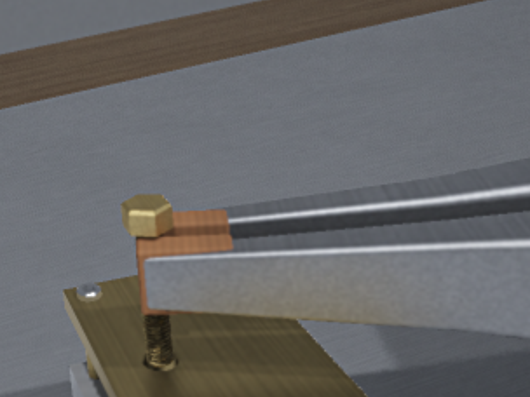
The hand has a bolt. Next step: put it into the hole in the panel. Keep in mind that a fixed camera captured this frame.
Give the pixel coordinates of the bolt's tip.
[159, 359]
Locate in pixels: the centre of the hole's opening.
[160, 360]
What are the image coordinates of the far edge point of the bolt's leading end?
[159, 352]
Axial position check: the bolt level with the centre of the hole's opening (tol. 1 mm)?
Yes
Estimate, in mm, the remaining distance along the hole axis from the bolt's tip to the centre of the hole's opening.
0.2 mm
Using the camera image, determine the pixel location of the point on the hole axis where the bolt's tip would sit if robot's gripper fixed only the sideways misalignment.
[160, 359]
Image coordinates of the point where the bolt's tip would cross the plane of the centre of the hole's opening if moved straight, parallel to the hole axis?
[159, 360]
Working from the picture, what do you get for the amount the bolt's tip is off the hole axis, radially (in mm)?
0.1
